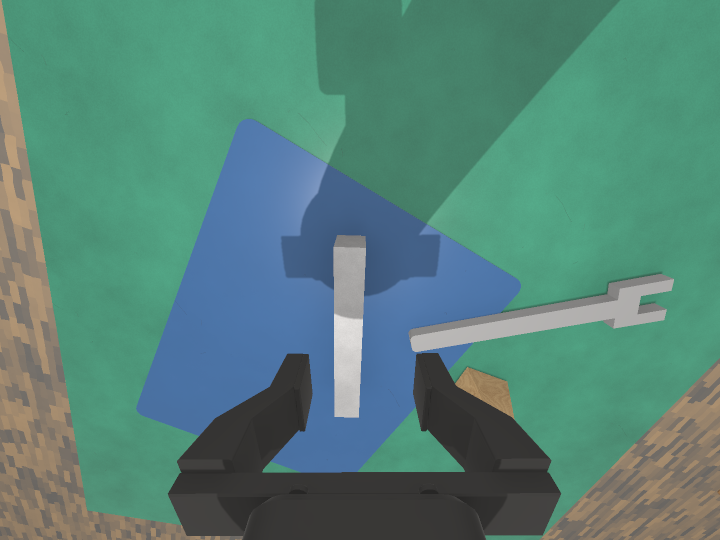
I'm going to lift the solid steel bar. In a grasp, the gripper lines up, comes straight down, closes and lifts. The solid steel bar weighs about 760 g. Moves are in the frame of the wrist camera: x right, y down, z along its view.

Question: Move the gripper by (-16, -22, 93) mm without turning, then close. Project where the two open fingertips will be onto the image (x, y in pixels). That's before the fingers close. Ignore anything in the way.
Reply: (311, 301) and (370, 300)

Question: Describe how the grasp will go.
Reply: It's held firmly, and lifts cleanly.

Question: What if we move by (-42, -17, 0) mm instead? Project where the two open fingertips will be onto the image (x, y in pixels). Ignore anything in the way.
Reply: (218, 336) and (321, 336)

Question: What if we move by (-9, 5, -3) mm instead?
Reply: (289, 389) and (396, 388)

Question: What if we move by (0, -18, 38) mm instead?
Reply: (322, 319) and (401, 318)

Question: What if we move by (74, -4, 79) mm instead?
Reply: (428, 327) and (491, 327)

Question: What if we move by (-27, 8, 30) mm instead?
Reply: (272, 368) and (355, 368)

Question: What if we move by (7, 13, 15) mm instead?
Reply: (330, 388) and (422, 387)

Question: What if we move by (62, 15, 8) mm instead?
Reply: (441, 398) and (538, 398)

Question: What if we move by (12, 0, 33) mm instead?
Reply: (342, 352) and (423, 351)
